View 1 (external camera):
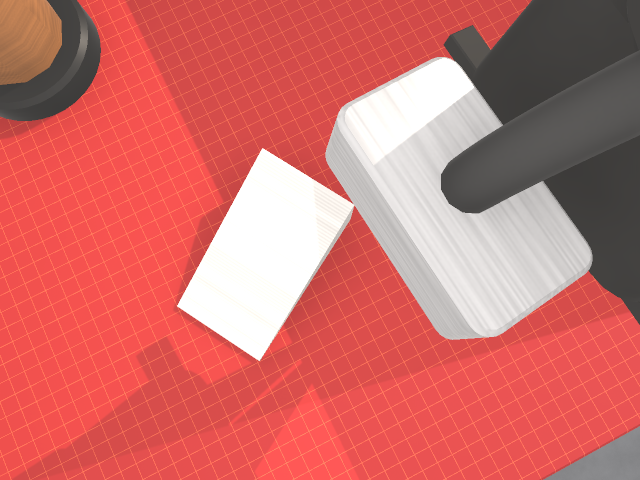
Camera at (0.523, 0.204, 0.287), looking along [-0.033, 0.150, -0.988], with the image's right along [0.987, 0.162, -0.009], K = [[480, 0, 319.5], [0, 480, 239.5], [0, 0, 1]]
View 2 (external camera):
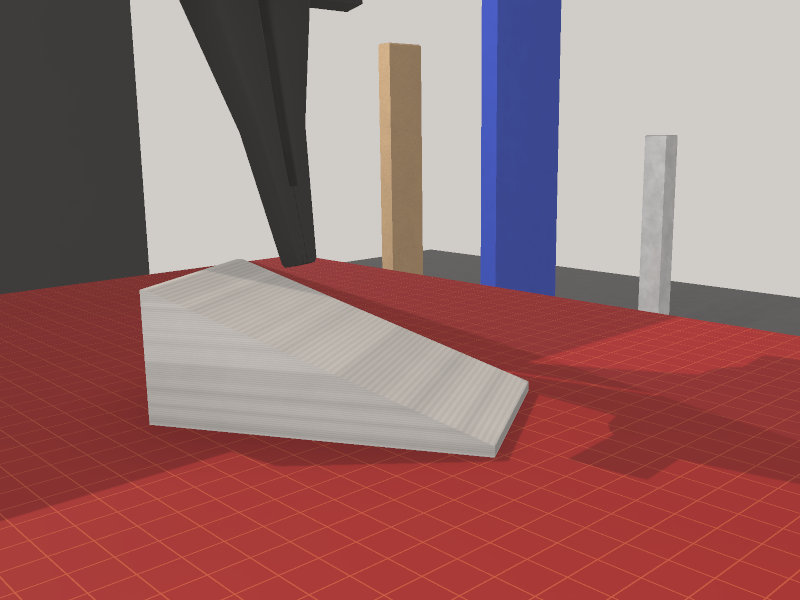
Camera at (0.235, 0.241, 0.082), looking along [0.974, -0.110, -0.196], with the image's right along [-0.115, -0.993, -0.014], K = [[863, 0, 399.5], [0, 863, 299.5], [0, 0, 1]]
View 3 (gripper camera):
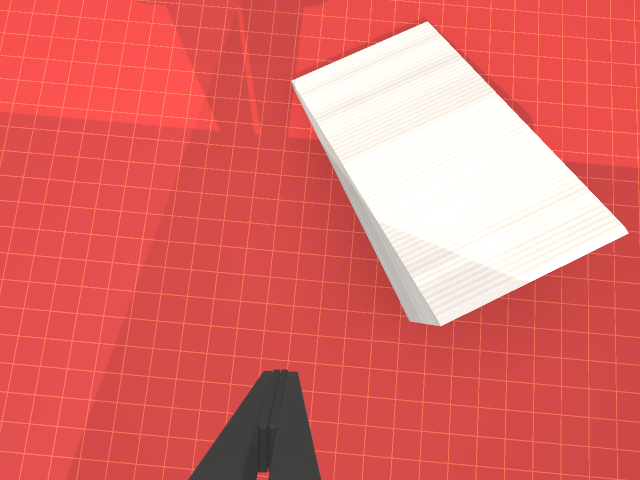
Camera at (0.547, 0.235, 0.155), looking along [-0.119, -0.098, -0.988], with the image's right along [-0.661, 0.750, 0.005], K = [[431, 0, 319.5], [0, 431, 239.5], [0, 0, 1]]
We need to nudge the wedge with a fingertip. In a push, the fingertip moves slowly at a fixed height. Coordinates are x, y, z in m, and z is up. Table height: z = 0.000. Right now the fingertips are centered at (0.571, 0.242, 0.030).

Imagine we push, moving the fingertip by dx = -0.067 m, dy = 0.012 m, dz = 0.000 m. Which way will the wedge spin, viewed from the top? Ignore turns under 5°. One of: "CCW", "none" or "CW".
CCW

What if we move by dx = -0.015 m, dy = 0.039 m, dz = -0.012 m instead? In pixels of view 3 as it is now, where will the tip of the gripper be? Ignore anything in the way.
(415, 430)

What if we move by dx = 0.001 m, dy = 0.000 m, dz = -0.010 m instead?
(281, 382)

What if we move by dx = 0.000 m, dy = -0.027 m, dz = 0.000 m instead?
(210, 321)

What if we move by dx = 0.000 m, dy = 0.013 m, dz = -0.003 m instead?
(314, 415)

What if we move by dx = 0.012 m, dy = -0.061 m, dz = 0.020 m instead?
(56, 268)

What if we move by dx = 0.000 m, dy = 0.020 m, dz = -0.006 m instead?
(333, 430)
